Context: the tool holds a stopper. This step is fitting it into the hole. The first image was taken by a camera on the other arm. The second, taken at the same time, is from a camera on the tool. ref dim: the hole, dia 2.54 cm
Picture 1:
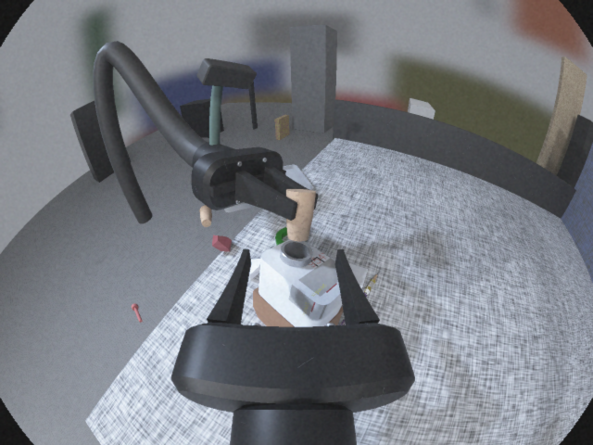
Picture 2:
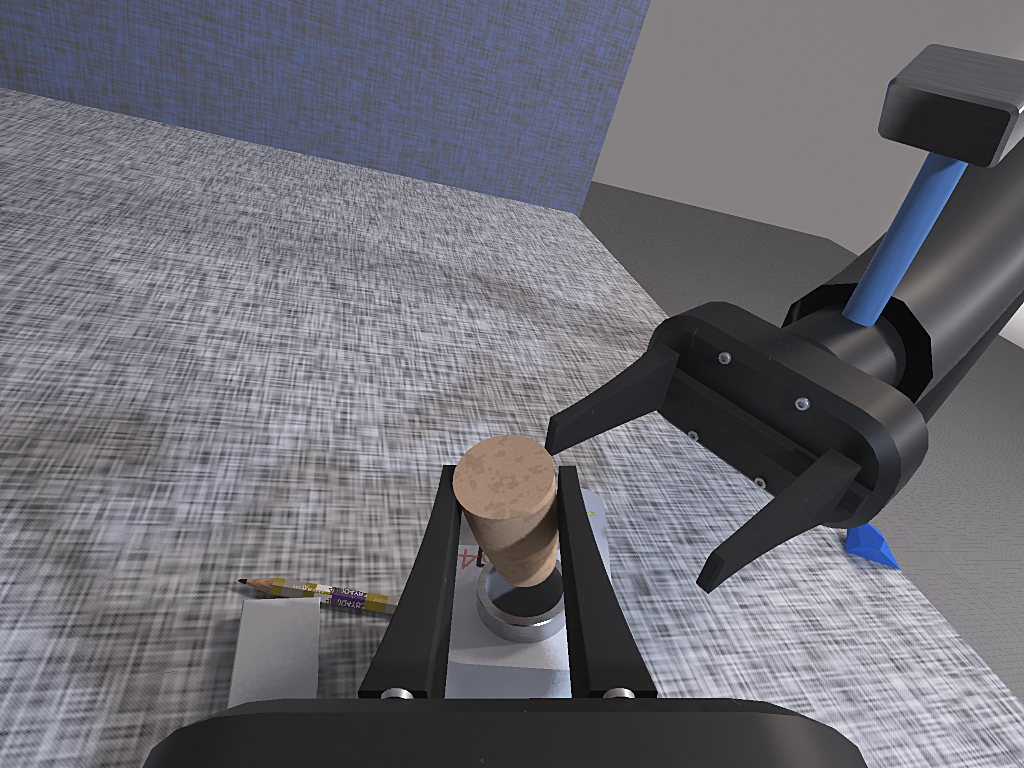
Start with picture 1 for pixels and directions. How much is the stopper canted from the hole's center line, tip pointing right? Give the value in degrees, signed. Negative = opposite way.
+7.3
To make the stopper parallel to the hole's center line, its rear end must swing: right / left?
Right
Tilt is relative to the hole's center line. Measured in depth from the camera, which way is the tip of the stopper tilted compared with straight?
Toward the camera
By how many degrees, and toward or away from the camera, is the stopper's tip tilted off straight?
15.4 degrees, toward the camera.
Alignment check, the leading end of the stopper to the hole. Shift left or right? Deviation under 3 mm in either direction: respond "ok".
ok
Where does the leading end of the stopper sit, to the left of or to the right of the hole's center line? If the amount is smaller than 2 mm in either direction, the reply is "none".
none
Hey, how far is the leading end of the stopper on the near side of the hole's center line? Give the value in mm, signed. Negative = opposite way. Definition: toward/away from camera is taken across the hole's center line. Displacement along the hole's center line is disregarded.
-0.8
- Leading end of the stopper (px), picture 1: [298, 237]
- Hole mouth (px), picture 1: [296, 250]
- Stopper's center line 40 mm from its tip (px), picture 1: [300, 194]
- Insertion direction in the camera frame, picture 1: [-0.16, 0.85, 0.50]
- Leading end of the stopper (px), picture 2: [525, 557]
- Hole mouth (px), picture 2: [524, 584]
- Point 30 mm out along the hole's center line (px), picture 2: [526, 515]
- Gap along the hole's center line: 13.7 mm
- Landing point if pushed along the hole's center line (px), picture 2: [524, 587]
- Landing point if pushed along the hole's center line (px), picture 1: [295, 249]
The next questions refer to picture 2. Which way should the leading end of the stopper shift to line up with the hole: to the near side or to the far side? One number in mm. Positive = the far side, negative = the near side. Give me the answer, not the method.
+1.5
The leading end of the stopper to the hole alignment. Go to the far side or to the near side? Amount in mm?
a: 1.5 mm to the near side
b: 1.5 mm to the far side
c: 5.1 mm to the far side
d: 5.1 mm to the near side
b
